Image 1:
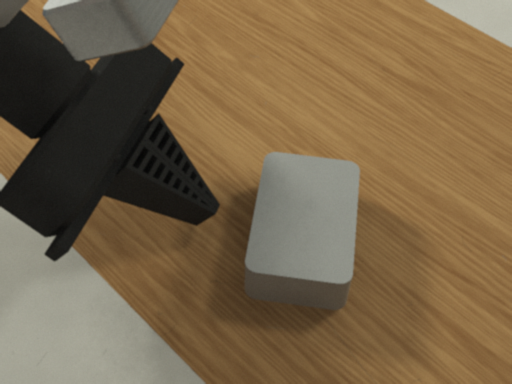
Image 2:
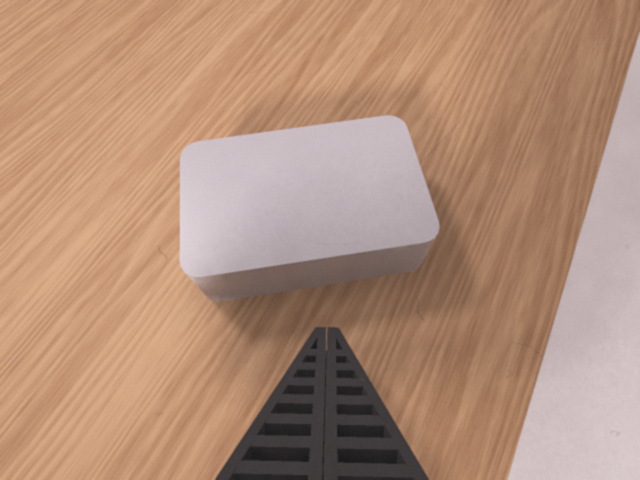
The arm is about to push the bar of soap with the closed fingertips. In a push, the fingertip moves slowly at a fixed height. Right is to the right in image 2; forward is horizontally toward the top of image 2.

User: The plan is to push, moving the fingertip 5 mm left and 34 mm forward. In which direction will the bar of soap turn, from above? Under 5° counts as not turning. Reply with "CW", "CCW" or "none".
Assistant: none

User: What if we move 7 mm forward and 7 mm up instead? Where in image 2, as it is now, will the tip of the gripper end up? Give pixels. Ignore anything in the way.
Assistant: (326, 321)

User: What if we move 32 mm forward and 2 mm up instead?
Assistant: (326, 246)
